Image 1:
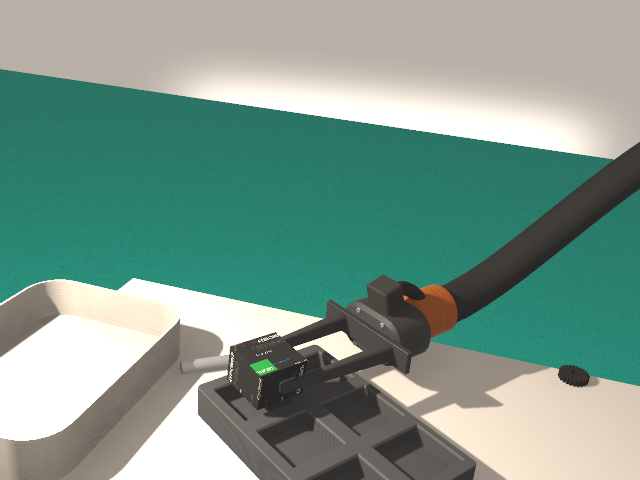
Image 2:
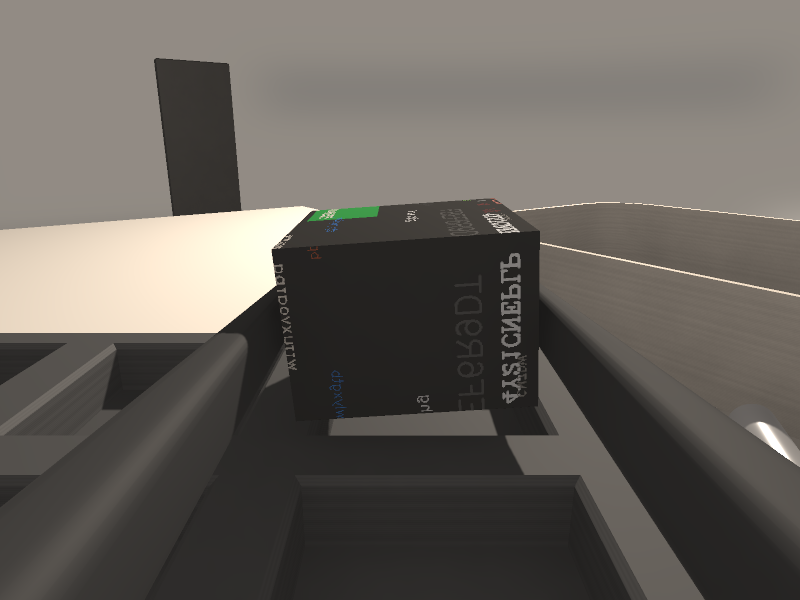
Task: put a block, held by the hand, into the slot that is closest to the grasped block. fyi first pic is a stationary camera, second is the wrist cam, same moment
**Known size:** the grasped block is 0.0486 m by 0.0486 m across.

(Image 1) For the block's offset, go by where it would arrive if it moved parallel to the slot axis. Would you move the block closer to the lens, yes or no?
Yes

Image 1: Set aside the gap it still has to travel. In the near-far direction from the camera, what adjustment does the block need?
Move it nearer the camera.

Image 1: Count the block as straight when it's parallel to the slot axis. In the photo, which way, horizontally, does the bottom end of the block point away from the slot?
Left

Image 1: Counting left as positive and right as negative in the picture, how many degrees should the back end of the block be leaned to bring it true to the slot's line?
2.8°

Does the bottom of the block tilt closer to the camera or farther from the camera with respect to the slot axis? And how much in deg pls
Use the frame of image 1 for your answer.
2.9 degrees farther

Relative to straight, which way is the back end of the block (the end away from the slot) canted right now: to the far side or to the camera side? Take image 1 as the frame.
Camera side
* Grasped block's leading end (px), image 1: (264, 385)
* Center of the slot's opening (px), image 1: (254, 394)
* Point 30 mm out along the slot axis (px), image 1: (255, 365)
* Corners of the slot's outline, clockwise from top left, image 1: (214, 389), (261, 371), (294, 399), (245, 419)
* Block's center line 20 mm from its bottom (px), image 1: (266, 367)
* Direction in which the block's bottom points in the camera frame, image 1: [-0.14, 0.89, 0.43]
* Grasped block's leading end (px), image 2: (413, 364)
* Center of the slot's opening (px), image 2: (426, 380)
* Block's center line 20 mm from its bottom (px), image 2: (407, 284)
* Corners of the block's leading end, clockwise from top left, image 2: (326, 334), (496, 323), (538, 406), (295, 421)
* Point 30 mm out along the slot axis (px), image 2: (428, 269)
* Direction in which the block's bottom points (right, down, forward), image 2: [0.07, 0.95, 0.30]
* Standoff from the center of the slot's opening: 8 mm
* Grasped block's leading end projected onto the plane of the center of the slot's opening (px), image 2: (412, 395)
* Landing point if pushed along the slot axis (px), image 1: (264, 393)
